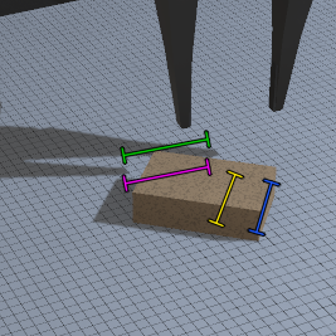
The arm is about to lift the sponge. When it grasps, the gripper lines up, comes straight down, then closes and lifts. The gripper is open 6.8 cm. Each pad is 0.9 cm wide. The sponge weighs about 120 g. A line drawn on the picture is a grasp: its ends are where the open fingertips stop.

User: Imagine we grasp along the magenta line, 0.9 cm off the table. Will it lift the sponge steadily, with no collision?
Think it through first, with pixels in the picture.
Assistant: Open fingertips: (125, 183) and (208, 166)
Way in: clear.
The fingers overlap it by 1.8 cm from their tips.
They meet a corner or a slope.
That's too steep for friction to hold.
Answer: No
